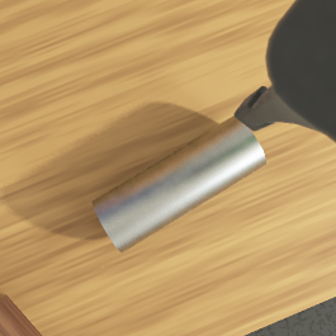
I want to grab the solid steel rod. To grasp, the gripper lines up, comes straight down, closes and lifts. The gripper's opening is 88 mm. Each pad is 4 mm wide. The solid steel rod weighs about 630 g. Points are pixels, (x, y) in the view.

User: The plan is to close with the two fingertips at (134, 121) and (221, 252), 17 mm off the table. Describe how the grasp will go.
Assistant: It's held firmly, and lifts cleanly.
